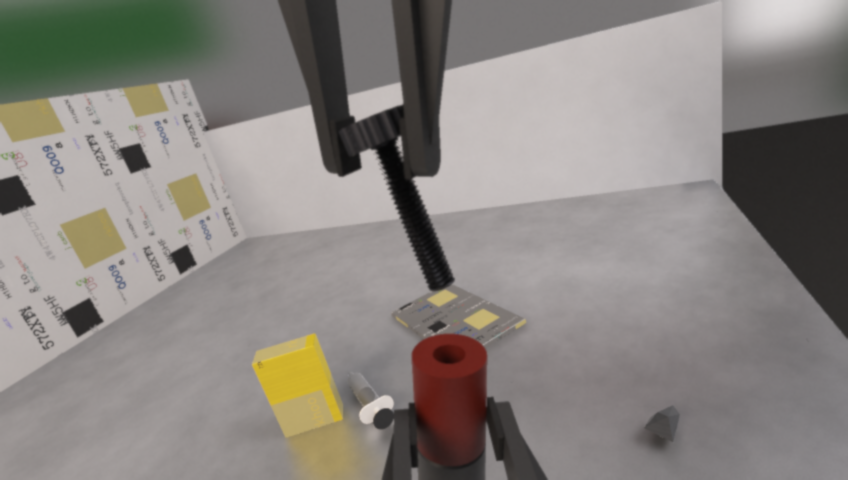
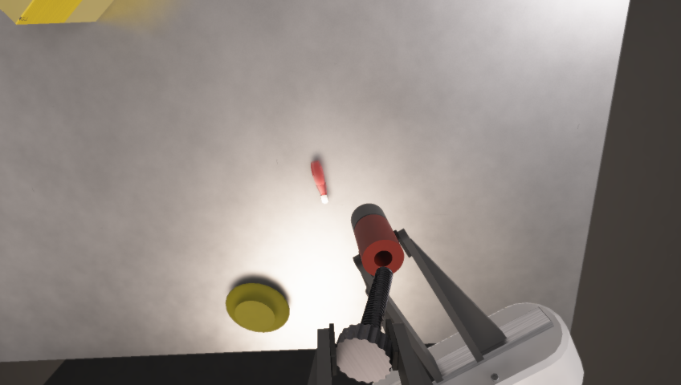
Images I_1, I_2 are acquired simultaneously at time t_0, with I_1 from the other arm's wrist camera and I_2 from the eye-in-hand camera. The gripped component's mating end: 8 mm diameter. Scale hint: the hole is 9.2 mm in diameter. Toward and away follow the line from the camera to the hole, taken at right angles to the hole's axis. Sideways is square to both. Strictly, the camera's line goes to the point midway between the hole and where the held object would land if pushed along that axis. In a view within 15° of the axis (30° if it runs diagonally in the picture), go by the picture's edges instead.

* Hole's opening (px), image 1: (449, 354)
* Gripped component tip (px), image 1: (442, 285)
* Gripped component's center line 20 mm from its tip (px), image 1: (415, 218)
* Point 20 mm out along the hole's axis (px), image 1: (447, 289)
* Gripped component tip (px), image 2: (384, 273)
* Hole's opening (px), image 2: (383, 258)
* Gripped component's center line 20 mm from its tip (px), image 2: (376, 303)
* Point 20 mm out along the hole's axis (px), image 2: (392, 282)
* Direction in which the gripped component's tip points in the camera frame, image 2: [0.26, -0.39, 0.88]
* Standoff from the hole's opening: 19 mm
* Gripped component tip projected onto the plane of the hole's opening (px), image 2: (376, 251)
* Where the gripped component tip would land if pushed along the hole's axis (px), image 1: (443, 343)
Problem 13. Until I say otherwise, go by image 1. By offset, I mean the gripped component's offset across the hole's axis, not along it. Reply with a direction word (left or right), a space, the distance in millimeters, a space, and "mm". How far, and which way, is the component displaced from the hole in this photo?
left 1 mm
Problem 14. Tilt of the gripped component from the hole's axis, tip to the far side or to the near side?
Near side
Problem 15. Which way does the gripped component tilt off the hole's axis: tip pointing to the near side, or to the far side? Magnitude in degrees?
7° to the near side
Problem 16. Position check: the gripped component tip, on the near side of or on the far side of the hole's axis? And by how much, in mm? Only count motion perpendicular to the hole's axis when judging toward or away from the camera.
5 mm to the far side
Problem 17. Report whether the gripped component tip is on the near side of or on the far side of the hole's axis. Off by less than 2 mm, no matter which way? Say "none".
Far side
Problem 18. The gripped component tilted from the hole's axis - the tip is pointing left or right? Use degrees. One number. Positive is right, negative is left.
20
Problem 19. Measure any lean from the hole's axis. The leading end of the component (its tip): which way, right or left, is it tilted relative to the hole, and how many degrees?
Right, 20°
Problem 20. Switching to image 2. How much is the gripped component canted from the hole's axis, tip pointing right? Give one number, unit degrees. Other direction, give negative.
20
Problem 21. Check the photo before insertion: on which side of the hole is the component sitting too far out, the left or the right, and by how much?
The left, 2 mm
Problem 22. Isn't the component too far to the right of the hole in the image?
No
